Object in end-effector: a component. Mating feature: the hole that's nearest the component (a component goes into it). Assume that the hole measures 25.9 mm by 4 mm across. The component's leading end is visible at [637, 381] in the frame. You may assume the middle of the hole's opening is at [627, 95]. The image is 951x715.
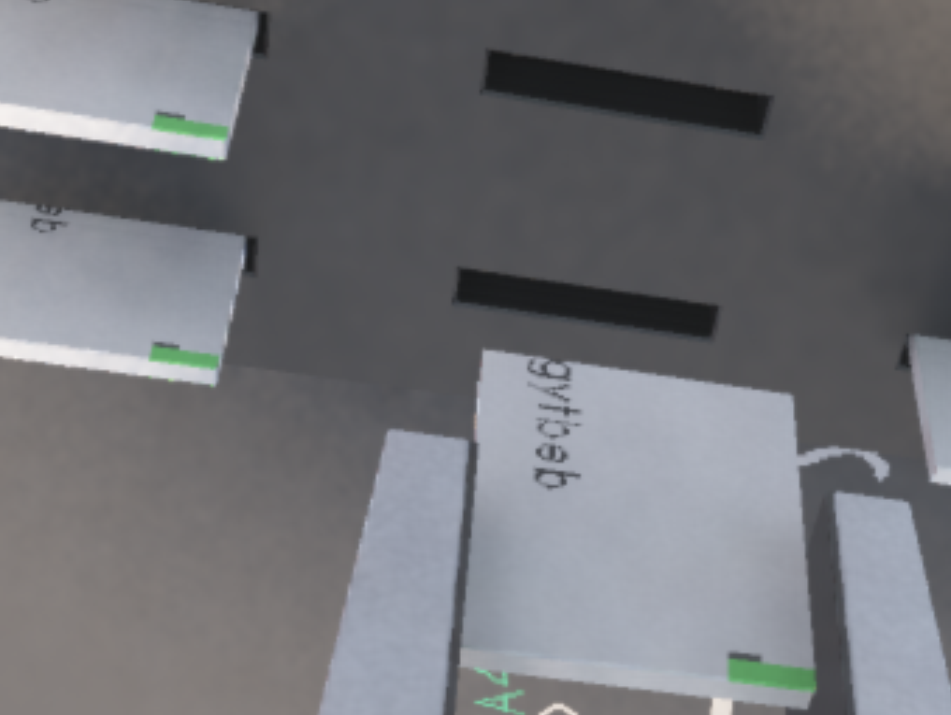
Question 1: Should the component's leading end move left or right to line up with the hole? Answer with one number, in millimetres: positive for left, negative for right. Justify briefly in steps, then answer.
Leading end at [637, 381], hole at [627, 95]
Gap along the axis ≈ 43.1 mm
Pushed straight in, it lands at [633, 91]
Its miss has a component of 6.0 px right
Scale that way ≈ 10.92 px/mm
Offset = 6.0 / 10.92 = 0.5 mm
Answer: 0.5
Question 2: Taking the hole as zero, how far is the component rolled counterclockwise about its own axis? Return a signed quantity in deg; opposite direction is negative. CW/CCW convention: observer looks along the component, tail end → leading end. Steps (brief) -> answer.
Across its leading end, its midline runs from [481, 358] to [789, 404]
Matched to the hole, that would run from [481, 358] to [789, 404]
So it's rolled about 0°
Answer: 0
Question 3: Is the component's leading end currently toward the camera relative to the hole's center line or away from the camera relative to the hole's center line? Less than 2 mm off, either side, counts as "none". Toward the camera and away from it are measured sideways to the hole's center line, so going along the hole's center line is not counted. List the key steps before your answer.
Leading end at [637, 381], hole at [627, 95]
Gap along the axis ≈ 43.1 mm
Pushed straight in, it lands at [633, 91]
Its miss has a component of 3.5 px toward the camera
Scale that way ≈ 9.8 px/mm
Offset = 3.5 / 9.8 = 0.4 mm
Answer: none
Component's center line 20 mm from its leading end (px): [636, 557]
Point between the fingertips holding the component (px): [636, 542]
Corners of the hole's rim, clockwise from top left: [489, 52], [770, 98], [761, 136], [483, 91]
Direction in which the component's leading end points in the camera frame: [-0.03, -0.71, 0.70]
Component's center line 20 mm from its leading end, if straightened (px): [639, 557]
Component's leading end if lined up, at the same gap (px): [630, 385]
